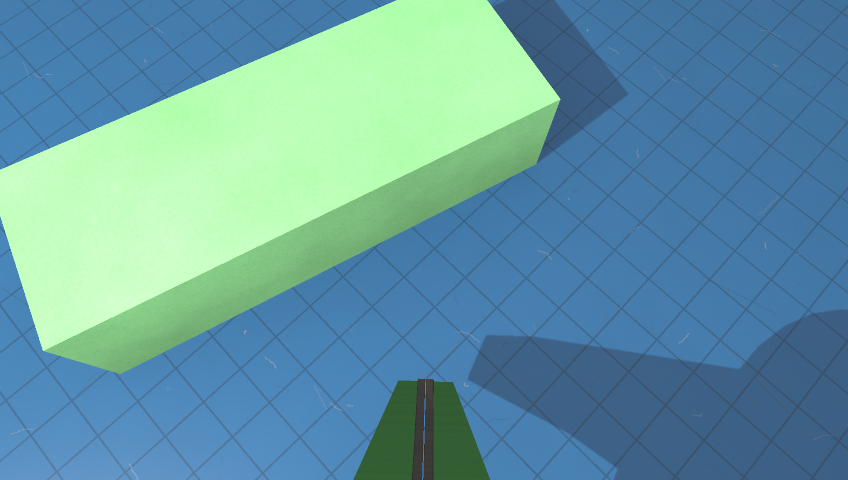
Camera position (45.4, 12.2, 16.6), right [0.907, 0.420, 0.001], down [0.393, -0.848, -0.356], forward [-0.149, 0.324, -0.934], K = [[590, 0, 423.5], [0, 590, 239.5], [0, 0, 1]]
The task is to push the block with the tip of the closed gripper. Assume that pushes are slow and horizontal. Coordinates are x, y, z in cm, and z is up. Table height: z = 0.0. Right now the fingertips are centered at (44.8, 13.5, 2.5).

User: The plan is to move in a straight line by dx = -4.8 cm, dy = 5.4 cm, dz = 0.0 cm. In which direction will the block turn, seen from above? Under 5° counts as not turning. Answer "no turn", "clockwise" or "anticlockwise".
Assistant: anticlockwise
